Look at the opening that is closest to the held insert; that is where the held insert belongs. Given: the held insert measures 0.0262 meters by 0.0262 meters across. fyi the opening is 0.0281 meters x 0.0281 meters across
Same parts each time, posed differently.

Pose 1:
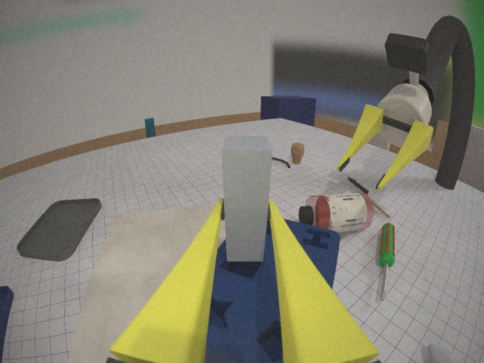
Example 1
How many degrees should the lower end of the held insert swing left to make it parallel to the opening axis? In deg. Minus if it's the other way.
-1
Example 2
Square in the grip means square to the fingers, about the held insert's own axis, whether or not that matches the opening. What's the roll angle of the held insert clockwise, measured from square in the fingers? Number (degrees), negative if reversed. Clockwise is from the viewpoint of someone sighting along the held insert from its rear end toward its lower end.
-1
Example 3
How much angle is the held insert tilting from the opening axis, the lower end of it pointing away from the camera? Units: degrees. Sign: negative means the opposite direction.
2
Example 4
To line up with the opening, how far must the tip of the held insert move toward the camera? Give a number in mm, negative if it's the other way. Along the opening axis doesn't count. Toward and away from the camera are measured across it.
3
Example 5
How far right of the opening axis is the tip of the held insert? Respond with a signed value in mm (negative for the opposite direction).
1

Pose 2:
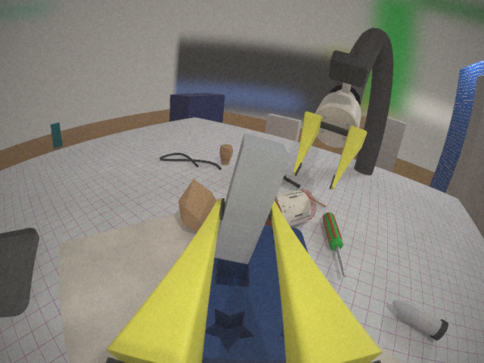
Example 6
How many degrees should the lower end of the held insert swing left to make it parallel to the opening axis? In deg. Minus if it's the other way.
-9
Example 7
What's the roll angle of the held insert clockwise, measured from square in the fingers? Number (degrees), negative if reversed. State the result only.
0
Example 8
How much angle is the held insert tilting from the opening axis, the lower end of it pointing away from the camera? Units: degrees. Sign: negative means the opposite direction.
-1
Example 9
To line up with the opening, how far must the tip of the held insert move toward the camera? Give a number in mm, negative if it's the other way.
2
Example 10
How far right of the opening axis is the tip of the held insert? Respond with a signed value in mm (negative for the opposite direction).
-3

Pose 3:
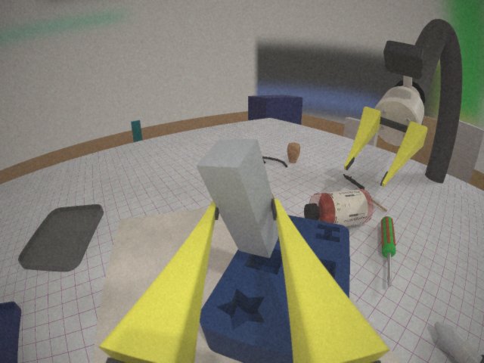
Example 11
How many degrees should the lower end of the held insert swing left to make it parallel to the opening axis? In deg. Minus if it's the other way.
14
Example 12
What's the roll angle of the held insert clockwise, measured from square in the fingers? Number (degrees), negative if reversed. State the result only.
24
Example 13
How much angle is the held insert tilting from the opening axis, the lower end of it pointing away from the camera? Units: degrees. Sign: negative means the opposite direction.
14
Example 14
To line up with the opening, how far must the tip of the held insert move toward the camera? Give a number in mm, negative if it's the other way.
2
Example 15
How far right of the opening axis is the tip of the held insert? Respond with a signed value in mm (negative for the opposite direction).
-5
